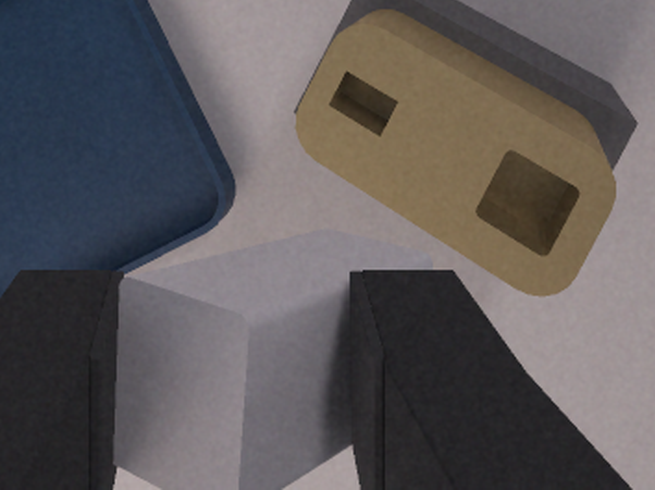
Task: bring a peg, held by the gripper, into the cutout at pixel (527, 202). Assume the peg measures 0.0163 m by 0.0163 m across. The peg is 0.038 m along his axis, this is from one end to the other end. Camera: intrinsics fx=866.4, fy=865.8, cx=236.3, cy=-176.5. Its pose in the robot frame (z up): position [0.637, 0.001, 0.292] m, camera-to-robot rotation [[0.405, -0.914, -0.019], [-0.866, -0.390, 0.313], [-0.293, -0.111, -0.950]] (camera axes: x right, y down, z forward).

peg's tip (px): [371, 309]
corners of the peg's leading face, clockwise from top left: [319, 226], [433, 253], [429, 402], [312, 361]
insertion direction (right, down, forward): [0.29, 0.11, 0.95]
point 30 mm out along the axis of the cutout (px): [531, 252]
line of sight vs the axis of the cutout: 16 deg
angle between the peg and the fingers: 40 deg
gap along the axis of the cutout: 9.08 cm
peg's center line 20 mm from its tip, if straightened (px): [343, 390]
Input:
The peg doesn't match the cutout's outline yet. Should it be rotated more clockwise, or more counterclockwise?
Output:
It should be rotated more clockwise.
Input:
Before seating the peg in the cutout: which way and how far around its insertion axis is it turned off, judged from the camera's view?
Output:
counterclockwise 27°
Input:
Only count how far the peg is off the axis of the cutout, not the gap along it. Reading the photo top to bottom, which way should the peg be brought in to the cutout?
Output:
Toward the bottom
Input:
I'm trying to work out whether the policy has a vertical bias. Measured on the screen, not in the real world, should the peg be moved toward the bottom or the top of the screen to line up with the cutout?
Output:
Bottom
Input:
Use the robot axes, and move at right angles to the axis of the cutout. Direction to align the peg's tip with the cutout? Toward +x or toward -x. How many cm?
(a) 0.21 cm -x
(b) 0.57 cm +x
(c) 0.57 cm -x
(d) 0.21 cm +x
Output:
a
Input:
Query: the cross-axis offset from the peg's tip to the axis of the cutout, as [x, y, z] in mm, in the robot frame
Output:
[-2.1, -23.4, 0.0]
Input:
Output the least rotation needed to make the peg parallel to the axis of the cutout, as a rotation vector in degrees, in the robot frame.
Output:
[22, 1, 0]
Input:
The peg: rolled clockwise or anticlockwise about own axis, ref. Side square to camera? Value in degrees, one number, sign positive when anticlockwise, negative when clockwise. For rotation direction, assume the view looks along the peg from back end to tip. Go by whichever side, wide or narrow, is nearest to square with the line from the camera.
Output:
-30
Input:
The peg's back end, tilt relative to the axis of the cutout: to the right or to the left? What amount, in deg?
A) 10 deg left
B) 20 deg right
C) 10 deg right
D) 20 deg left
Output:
D
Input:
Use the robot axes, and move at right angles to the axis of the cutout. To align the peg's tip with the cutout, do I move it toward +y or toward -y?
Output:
-y
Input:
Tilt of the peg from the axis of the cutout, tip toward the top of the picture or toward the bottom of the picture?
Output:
down
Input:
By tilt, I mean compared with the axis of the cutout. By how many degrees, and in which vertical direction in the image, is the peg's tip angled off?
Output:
8° down
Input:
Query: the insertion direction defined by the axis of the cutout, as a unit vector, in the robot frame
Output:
[0.00, 0.00, -1.00]
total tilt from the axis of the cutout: 22 deg
